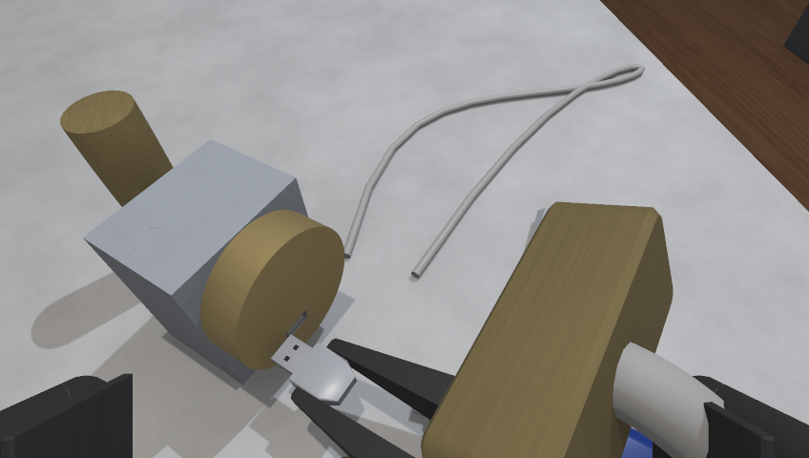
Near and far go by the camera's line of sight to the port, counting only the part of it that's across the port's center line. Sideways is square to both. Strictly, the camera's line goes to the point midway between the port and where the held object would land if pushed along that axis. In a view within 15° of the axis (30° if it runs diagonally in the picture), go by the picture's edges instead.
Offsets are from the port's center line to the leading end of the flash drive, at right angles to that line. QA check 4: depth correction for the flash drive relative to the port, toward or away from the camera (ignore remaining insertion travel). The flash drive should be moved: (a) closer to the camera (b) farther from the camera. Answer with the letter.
b

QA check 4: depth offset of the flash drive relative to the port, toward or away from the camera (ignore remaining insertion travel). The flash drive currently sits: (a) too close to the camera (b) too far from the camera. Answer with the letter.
a

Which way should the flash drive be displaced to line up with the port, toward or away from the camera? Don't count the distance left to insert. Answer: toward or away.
away

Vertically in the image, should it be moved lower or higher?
Higher

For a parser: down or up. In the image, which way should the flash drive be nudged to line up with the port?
up
